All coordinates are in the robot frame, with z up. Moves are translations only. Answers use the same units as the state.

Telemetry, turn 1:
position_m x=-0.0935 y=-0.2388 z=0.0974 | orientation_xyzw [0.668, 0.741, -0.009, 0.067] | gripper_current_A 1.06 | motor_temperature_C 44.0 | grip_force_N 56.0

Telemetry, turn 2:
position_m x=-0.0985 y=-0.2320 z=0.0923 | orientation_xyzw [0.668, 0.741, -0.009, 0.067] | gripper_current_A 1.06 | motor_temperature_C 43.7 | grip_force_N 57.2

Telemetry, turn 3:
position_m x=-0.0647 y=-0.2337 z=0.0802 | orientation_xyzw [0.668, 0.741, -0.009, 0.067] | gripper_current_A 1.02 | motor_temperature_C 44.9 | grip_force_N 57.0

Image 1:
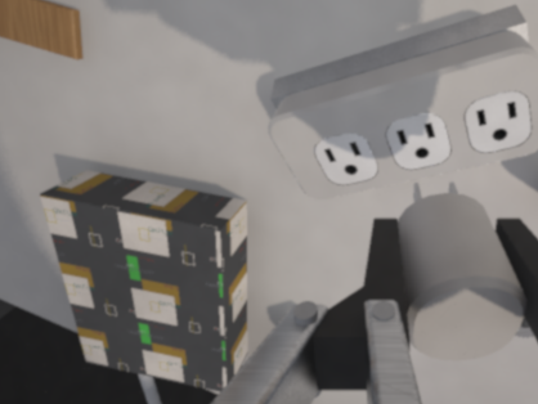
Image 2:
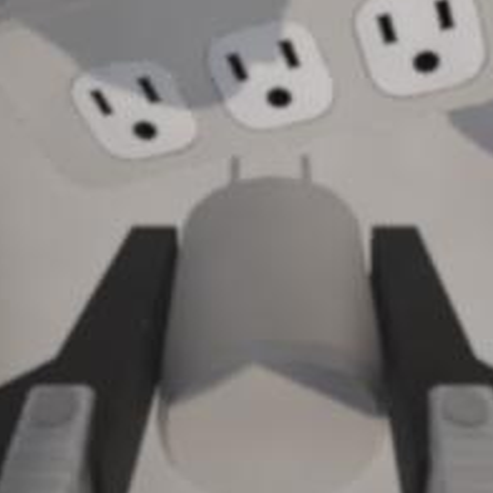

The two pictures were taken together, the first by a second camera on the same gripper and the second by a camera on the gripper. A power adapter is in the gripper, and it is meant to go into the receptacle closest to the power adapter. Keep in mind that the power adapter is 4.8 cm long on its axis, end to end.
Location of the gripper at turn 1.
x=-0.0935 y=-0.2388 z=0.0974

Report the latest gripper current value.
1.02 A
